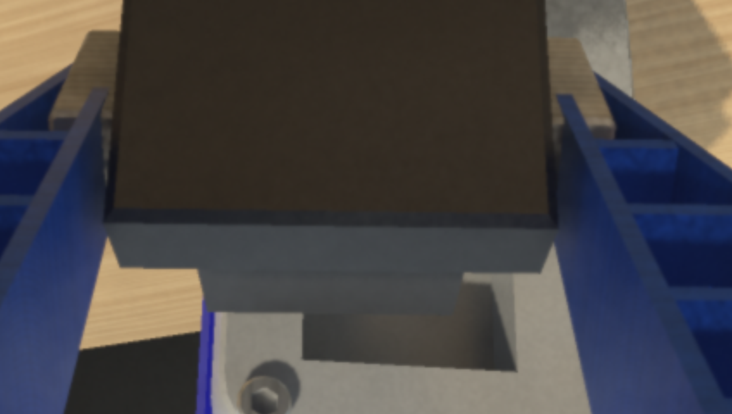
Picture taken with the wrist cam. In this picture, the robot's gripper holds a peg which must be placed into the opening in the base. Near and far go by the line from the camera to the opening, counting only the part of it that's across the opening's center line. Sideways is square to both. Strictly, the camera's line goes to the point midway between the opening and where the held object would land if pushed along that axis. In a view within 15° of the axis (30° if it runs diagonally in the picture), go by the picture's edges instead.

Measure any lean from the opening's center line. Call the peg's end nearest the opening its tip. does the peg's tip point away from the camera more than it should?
yes
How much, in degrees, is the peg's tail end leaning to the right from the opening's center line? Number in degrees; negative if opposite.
-8
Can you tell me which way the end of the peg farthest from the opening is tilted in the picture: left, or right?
Left
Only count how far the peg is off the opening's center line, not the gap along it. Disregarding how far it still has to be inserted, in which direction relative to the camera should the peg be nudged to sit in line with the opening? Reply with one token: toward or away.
away
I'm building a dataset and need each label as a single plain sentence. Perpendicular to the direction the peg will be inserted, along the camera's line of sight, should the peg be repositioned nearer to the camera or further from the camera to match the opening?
It should be repositioned further from the camera.
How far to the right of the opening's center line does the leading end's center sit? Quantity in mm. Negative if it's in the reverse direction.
-12.0
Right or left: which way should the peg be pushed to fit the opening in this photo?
It should be pushed to the right.
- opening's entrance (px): x=409, y=262
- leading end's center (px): x=331, y=201
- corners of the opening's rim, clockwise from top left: x=306, y=157, x=508, y=173, x=517, y=372, x=301, y=359
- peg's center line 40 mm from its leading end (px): x=334, y=27
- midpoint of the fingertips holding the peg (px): x=333, y=84
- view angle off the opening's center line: 24 degrees
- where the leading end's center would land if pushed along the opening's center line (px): x=308, y=257
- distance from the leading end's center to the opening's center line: 13.3 mm
